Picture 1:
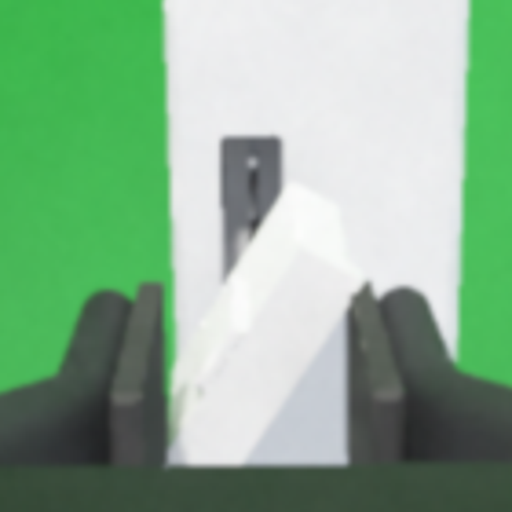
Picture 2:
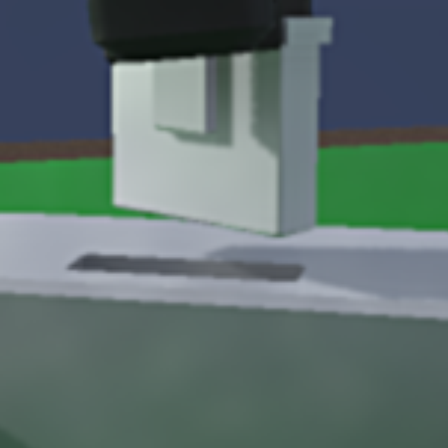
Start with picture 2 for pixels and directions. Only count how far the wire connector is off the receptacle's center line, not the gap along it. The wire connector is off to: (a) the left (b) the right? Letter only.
b
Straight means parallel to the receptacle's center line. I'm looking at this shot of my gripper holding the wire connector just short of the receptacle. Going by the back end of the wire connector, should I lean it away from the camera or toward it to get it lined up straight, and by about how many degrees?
Toward the camera, 2°
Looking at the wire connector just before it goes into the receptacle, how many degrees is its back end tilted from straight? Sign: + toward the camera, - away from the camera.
-2°
